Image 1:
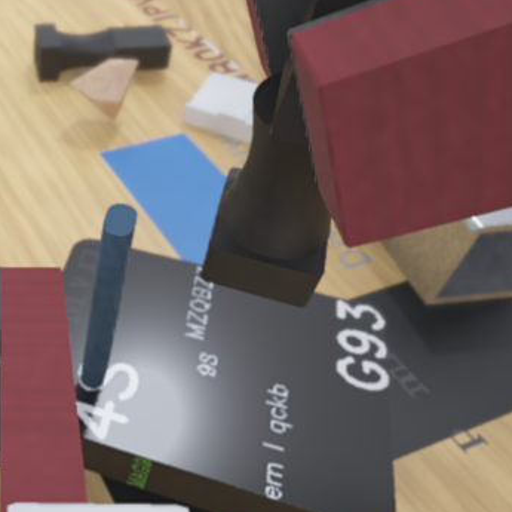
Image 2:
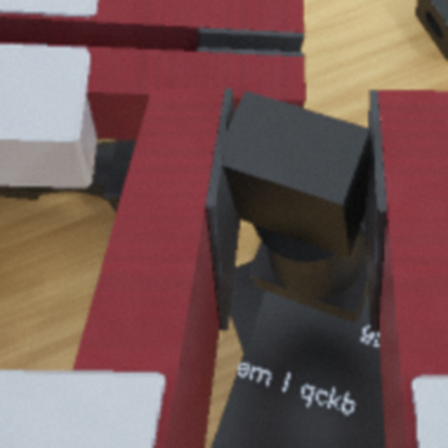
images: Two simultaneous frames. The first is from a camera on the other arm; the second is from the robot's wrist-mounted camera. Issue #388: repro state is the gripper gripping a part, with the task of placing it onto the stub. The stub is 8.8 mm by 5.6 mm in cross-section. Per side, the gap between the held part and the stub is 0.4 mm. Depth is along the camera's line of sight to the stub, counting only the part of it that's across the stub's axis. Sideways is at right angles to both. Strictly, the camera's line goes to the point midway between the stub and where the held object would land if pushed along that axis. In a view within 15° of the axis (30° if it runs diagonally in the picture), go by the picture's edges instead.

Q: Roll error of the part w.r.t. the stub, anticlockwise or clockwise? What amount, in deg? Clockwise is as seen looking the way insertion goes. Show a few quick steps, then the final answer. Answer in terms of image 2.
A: Across its bottom, its midline runs from x=270, y=244 to x=372, y=279
Matched to the stub, that would run from x=270, y=245 to x=373, y=277
So it's rolled about 2° clockwise
Answer: clockwise, 2°
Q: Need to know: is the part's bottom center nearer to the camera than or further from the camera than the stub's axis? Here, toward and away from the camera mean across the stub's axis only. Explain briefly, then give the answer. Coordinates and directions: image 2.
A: Image 2: bottom at x=320, y=261, stub at x=367, y=151
Image 1: bottom at x=259, y=251, stub at x=120, y=219
Let g be the gap along the axis, d the offset away from image 2's camera, and s the offset to the right in image 2
s ≈ -7.3 mm
In image 2 it looks -20.7 mm out along the axis: 0.38 g + 0.92 d + 0.06 s = -20.7
In image 1 it looks -1.6 mm out along the axis: 0.74 g - 0.09 d + 0.67 s = -1.6
Solving: g = 1.7 mm, d = -22.7 mm
Answer: nearer
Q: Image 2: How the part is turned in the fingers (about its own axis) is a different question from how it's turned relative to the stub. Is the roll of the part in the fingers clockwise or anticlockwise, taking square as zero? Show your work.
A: Across its bottom, its midline runs from x=270, y=244 to x=372, y=279
Square in the fingers, that would run from x=266, y=262 to x=375, y=261
So it's rolled about 20° clockwise
Answer: clockwise
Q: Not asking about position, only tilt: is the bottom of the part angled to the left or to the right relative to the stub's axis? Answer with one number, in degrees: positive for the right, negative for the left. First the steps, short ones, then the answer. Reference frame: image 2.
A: Bottom at x=320, y=261
50 mm back along its center line: x=293, y=152
If it were straight, that would be at x=319, y=160
The difference has a component of 26.2 px to the left
At about 7.8 px/mm, that's 26.2 / 7.8 = 3.4 mm
Its tail end leans asin(3.4 / 50) = 4° that way, so its bottom points to the right
Answer: 4
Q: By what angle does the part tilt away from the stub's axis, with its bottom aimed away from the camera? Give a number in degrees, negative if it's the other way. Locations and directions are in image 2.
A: -1
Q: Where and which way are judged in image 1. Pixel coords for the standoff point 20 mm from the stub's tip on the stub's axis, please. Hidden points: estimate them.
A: x=135, y=127
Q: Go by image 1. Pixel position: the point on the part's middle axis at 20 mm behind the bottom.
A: x=296, y=161
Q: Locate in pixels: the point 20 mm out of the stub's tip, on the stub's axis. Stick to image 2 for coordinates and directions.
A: x=372, y=108
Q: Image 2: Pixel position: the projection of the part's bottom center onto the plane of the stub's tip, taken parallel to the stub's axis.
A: x=320, y=264
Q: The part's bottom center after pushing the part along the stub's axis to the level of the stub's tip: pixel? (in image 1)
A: x=256, y=258
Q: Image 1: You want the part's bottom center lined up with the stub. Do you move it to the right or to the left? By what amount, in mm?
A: left, 23.8 mm
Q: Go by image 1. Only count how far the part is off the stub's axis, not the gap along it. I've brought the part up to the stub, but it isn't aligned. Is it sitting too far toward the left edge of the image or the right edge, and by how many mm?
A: The right edge, 23.8 mm
